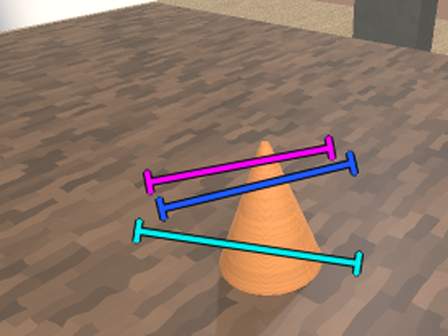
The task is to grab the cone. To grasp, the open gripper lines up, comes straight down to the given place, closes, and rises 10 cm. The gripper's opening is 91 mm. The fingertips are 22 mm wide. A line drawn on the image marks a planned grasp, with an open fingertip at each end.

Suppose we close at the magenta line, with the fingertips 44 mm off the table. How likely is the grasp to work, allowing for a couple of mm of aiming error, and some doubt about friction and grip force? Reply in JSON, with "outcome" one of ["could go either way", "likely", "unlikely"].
{"outcome": "unlikely"}
